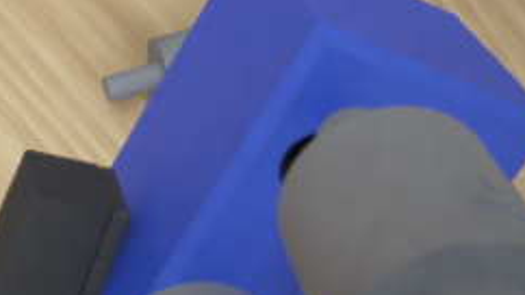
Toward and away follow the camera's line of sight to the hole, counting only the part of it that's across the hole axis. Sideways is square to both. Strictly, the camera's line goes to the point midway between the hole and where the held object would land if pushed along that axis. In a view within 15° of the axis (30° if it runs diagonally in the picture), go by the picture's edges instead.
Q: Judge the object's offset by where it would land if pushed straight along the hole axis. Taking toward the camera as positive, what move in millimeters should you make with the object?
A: -3 mm
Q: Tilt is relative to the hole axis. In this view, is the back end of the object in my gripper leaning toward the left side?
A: Yes
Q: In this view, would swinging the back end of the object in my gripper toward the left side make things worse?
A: Yes
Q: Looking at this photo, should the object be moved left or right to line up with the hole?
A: It should be moved left.
